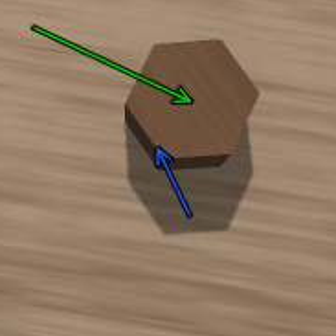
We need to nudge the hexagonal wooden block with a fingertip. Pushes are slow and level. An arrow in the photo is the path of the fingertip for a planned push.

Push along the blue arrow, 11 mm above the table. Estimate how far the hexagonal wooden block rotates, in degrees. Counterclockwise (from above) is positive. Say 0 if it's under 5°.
-15
